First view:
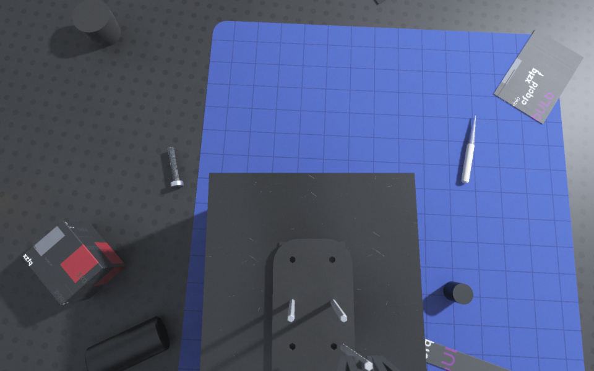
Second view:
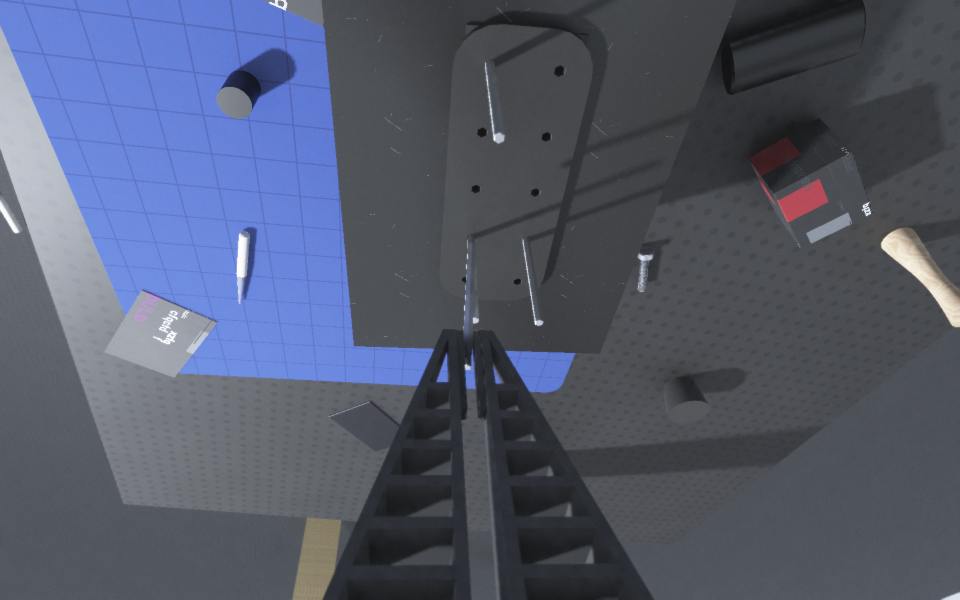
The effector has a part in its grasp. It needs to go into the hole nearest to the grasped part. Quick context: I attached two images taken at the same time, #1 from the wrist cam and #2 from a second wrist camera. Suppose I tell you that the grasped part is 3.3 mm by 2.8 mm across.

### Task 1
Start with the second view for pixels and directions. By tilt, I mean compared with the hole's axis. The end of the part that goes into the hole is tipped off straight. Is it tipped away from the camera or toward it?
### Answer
toward

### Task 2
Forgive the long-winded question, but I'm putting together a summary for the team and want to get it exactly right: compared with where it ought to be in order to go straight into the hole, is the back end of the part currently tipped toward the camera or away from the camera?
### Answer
Away

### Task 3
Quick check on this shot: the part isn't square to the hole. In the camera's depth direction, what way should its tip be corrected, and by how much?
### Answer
Away from the camera, 7°

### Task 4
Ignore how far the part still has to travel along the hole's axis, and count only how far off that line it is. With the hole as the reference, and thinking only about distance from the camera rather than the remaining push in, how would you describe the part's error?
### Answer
Further from the camera than the target

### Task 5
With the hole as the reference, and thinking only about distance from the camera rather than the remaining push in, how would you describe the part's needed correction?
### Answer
Closer to the camera

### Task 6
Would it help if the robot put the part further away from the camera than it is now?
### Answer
No

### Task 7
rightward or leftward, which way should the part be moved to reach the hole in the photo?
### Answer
rightward

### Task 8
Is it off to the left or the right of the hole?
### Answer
left

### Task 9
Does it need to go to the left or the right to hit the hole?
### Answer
right

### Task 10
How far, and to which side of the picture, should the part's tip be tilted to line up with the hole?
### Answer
4° to the left

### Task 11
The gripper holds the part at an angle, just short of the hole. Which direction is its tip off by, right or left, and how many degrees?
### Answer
Right, 4 degrees
